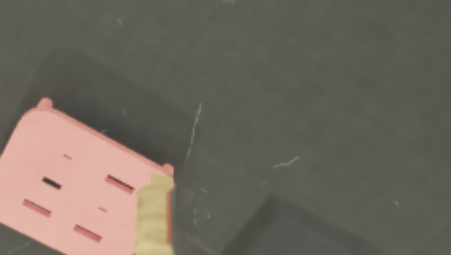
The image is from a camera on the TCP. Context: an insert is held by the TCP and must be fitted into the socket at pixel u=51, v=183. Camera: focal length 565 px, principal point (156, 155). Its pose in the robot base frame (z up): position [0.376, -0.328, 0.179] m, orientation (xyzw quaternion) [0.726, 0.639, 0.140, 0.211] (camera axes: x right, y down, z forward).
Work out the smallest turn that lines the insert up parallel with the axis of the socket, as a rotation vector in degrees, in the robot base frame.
[5, 6, 0]

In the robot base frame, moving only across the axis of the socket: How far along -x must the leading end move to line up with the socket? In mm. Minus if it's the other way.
-24.8

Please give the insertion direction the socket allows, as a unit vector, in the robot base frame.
[0.00, 0.00, -1.00]

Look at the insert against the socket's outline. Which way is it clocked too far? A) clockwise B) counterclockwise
B

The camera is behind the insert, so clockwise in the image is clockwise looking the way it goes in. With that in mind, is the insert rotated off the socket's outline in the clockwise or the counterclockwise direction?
It's rotated off in the counterclockwise direction.

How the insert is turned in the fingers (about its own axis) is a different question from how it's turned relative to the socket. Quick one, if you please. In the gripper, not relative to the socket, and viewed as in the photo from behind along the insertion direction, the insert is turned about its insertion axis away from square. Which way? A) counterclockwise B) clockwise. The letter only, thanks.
A

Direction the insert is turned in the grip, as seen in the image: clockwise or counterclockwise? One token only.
counterclockwise

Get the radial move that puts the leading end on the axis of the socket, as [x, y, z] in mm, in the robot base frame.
[24.8, -49.9, 0.0]

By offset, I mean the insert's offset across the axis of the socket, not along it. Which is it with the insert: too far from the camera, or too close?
Too close to the camera, 43.7 mm.

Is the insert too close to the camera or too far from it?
Too close

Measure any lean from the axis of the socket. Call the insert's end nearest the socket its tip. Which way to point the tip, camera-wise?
Toward the camera.

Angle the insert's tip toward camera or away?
toward
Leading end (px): (160, 177)
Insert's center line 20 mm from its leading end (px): (161, 208)
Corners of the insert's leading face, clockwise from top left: (149, 173), (172, 176), (171, 181), (148, 177)
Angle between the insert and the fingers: 9 degrees
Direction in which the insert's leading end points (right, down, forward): [-0.01, -0.38, 0.93]
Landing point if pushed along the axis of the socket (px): (168, 114)
